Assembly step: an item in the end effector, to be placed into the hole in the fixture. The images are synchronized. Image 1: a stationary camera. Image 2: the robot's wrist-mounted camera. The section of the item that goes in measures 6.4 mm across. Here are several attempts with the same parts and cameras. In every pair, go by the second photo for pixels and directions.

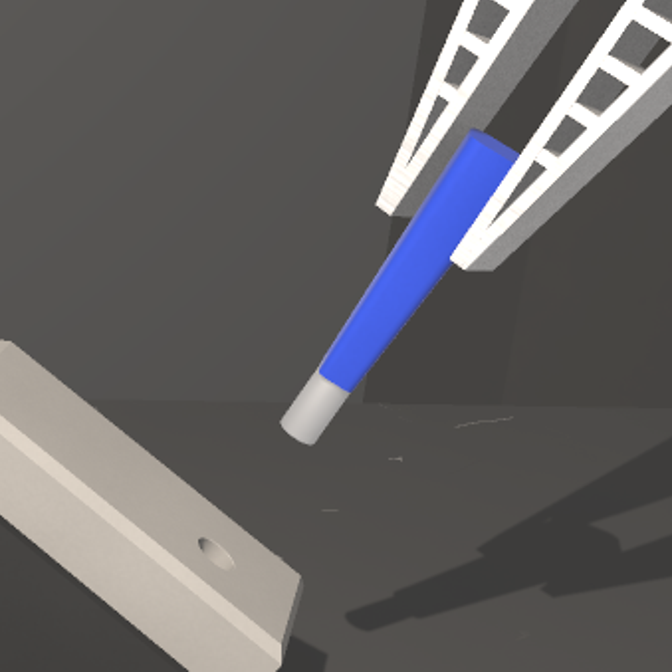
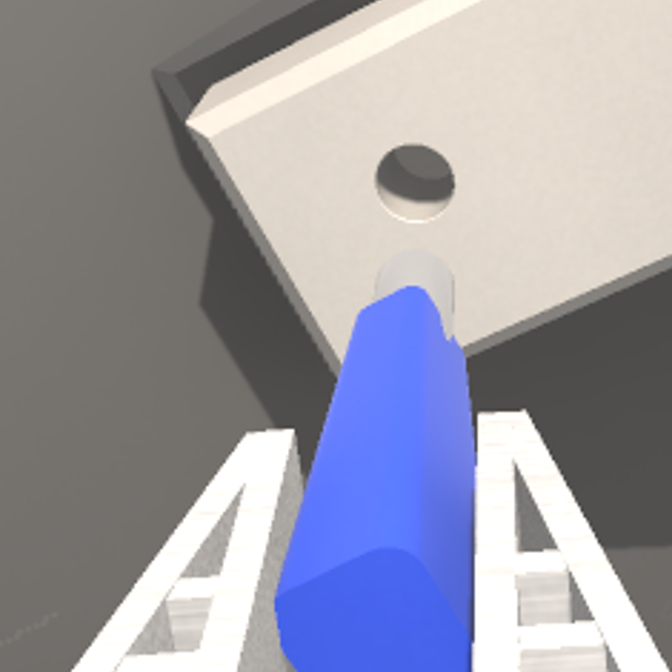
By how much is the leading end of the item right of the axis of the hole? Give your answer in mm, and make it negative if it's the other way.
2.9
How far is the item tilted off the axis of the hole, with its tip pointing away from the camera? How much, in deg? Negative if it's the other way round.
3
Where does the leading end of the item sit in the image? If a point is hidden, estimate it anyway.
(415, 285)
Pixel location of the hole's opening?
(414, 183)
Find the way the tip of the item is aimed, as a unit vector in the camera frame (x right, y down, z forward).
[0.01, -0.49, 0.87]

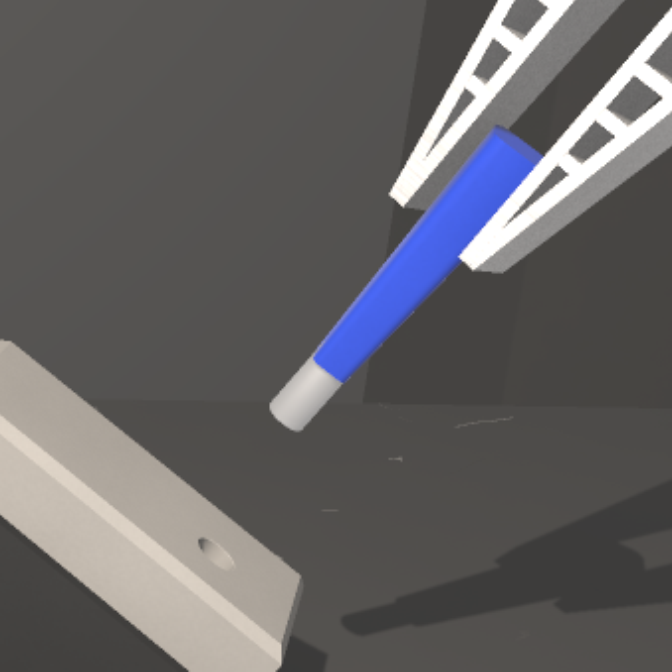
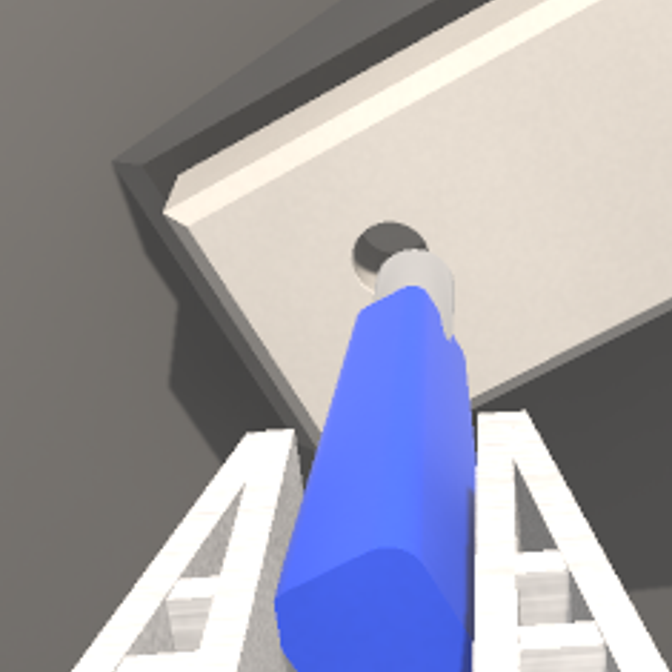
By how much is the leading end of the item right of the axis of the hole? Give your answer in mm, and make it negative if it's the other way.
2.4
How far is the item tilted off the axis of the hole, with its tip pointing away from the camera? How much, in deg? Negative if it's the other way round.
0
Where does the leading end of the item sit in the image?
(415, 285)
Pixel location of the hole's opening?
(390, 259)
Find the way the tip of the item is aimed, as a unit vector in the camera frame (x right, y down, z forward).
[0.01, -0.49, 0.87]

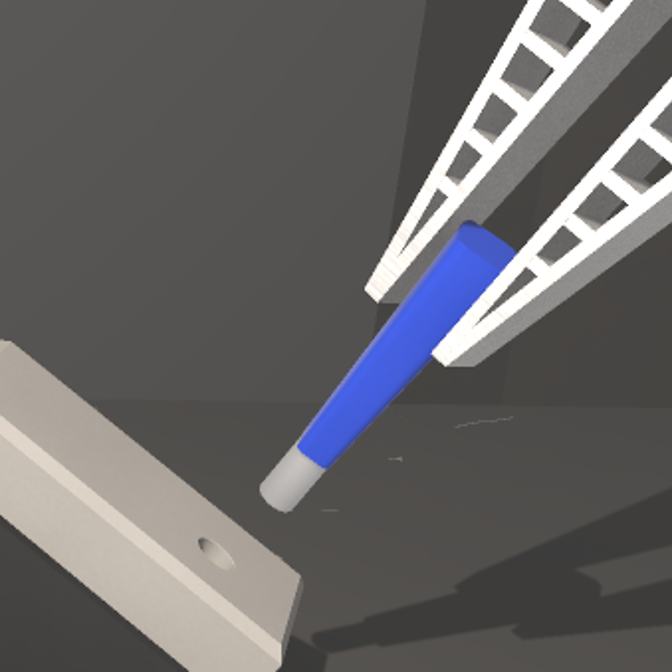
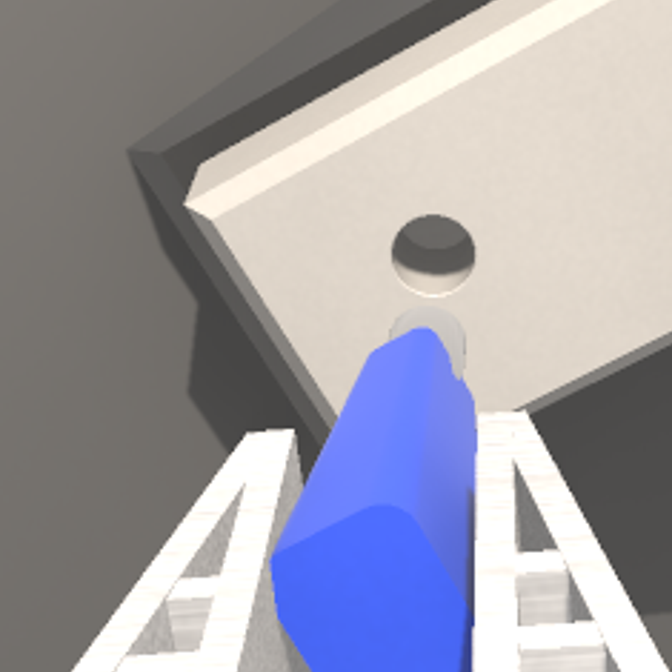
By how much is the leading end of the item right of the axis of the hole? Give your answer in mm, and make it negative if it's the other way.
-0.1
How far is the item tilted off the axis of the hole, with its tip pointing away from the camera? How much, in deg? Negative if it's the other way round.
7
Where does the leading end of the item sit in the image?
(427, 342)
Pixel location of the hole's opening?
(433, 256)
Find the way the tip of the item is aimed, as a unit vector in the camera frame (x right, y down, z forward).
[0.03, -0.37, 0.93]
